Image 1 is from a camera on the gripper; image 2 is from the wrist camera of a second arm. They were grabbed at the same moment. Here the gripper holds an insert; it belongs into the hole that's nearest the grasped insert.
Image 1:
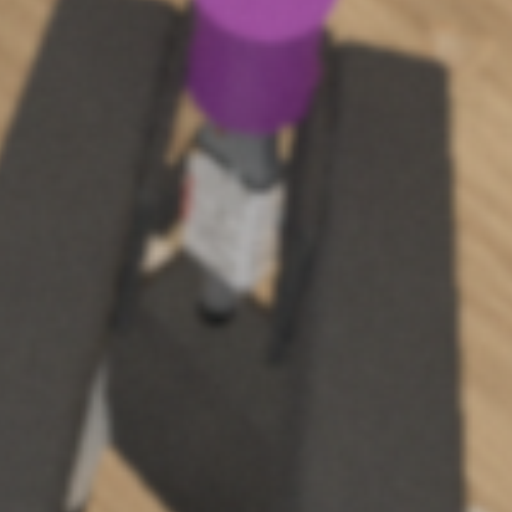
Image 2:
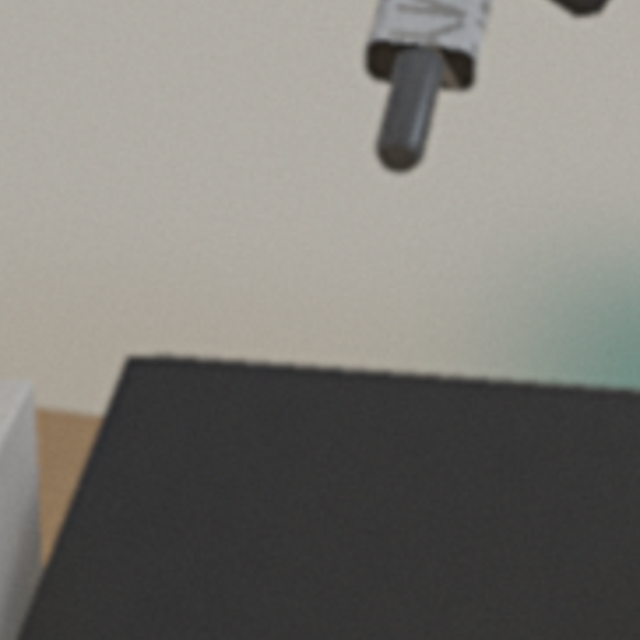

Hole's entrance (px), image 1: (215, 310)
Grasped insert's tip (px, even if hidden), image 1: (220, 296)
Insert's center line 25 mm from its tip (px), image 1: (235, 191)
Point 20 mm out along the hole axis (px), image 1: (229, 242)
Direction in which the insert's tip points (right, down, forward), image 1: [-0.15, 0.50, 0.85]
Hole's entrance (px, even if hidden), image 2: (283, 415)
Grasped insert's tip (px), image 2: (397, 159)
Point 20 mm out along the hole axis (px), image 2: (341, 226)
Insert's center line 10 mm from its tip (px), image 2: (417, 77)
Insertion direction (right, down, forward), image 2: [-0.15, 0.60, -0.78]
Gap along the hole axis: 22 mm
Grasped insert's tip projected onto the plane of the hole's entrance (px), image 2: (336, 368)
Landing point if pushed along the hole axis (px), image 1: (206, 368)
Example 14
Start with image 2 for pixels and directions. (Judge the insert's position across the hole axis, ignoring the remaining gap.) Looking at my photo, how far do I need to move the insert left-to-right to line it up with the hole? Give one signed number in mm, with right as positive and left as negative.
-3 mm
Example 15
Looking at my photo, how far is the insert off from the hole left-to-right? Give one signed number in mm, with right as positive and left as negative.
+3 mm
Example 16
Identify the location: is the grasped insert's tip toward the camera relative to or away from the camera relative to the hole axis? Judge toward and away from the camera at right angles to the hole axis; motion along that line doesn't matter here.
Toward
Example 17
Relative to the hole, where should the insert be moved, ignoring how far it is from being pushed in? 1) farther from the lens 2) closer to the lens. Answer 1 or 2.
1
